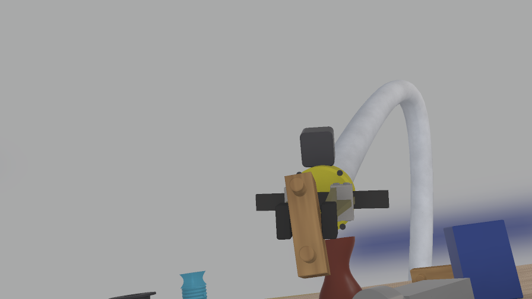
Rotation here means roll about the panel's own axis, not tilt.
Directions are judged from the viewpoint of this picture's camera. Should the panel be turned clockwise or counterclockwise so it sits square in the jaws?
Clockwise
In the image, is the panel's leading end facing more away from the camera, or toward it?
Toward
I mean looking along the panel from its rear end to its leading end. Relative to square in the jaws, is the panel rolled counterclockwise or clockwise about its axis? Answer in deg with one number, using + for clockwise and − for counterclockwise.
8
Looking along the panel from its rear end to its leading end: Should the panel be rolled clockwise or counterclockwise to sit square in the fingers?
Counterclockwise
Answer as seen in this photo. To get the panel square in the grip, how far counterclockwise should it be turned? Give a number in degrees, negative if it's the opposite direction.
-8
